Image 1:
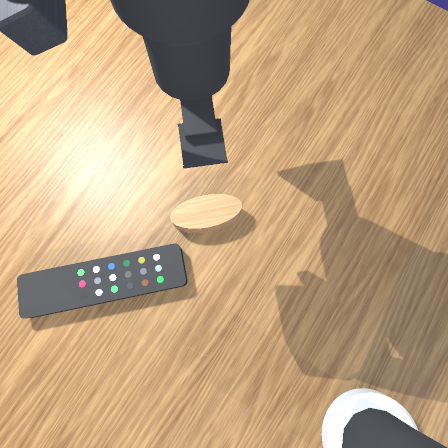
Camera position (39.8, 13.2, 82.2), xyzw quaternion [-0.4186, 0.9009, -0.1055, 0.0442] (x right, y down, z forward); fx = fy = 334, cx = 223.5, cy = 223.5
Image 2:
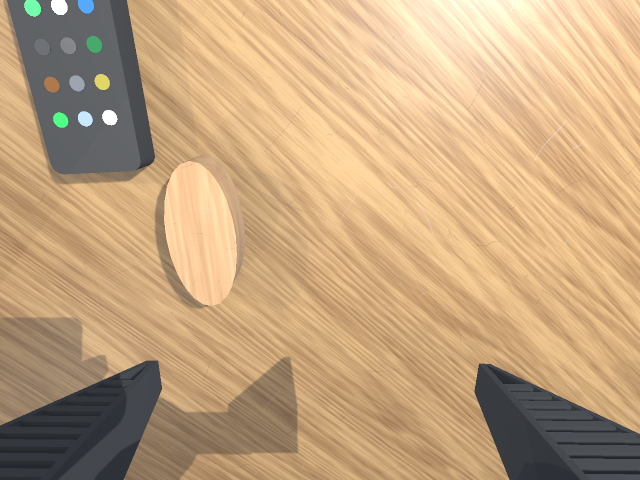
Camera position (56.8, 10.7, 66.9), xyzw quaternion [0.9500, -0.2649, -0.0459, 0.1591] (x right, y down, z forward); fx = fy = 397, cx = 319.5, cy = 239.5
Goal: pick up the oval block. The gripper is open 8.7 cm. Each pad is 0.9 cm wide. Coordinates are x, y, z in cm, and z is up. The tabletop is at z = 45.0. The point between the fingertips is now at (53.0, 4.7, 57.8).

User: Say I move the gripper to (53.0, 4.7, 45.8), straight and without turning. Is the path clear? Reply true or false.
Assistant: false

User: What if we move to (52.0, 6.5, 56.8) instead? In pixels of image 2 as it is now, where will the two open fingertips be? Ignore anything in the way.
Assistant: (105, 325) and (406, 328)

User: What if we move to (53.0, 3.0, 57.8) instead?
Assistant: (196, 415) and (499, 418)
